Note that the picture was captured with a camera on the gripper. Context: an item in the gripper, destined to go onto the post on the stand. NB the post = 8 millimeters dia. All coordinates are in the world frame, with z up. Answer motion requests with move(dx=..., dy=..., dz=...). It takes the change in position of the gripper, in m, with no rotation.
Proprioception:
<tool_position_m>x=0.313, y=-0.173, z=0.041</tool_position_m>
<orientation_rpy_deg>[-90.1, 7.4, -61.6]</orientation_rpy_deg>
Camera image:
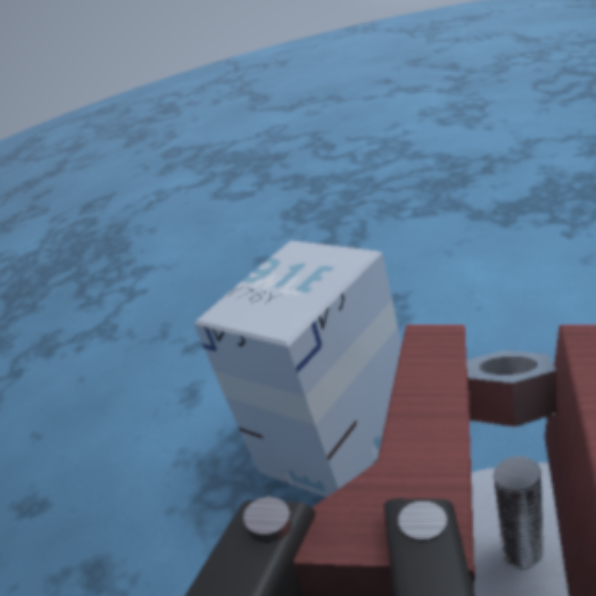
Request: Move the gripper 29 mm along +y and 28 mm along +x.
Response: move(dx=0.028, dy=0.029, dz=0.000)
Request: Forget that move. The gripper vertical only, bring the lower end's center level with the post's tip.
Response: move(dx=0.000, dy=0.000, dz=-0.013)
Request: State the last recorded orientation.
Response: [-90.1, 7.4, -61.6]
